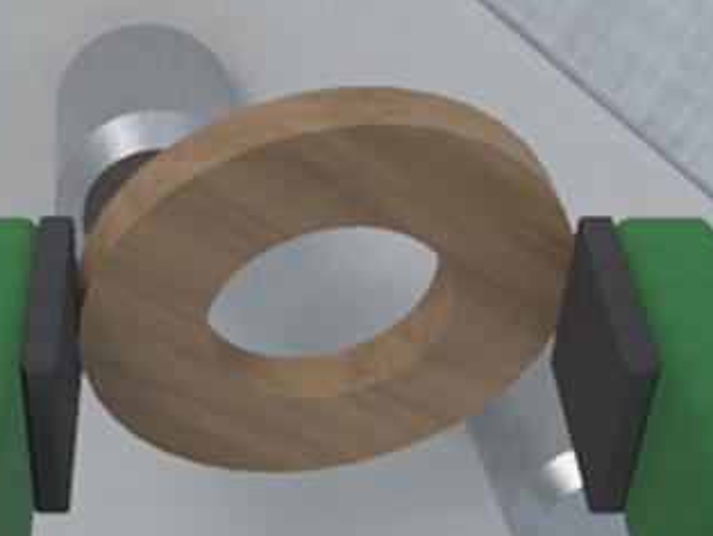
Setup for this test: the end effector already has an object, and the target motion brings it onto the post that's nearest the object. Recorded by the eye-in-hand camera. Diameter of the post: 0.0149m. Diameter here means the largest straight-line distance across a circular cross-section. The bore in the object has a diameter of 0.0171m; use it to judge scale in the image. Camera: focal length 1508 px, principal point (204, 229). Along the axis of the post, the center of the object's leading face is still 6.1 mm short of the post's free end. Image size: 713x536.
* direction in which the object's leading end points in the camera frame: [-0.15, -0.69, 0.70]
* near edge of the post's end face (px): (142, 150)
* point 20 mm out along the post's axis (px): (175, 368)
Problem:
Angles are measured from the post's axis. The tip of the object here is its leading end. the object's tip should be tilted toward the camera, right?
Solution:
no
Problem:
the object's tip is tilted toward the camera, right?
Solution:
yes
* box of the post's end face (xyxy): [82, 148, 232, 282]
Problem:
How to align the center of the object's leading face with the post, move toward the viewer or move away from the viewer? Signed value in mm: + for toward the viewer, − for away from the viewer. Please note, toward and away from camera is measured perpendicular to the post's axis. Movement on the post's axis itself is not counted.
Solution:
3.9
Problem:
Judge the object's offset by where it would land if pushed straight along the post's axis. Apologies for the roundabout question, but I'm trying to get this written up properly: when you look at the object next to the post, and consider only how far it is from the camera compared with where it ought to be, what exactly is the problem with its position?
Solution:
It's too far from the camera
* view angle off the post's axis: 28°
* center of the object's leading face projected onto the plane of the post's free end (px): (305, 234)
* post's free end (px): (157, 217)
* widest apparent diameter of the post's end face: 150 px
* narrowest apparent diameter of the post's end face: 133 px
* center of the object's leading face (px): (318, 275)
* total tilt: 17°
